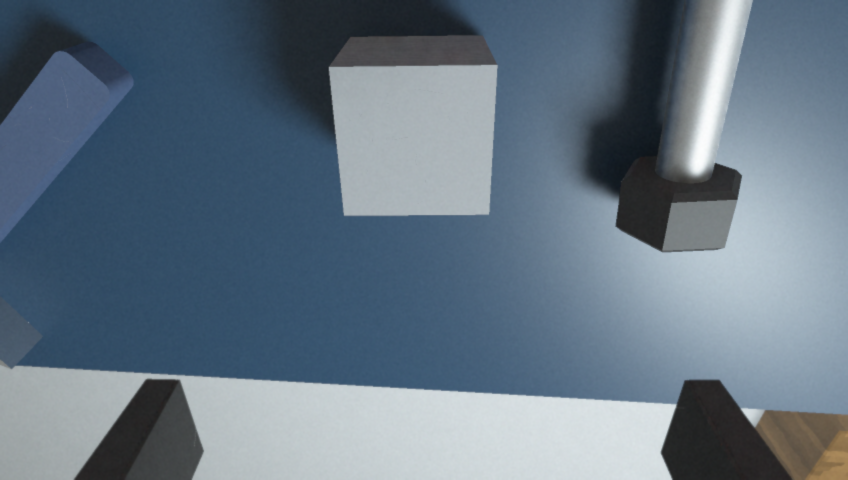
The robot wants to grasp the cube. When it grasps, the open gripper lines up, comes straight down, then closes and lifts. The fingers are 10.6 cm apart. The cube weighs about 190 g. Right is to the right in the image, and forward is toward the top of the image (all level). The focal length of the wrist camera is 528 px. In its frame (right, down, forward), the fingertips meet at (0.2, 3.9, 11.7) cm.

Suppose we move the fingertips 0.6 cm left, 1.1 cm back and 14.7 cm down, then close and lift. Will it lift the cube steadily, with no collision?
Yes.

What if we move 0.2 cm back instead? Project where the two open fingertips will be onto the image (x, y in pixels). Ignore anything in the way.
(195, 423) and (669, 424)

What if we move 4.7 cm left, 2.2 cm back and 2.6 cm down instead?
(81, 396) and (450, 396)
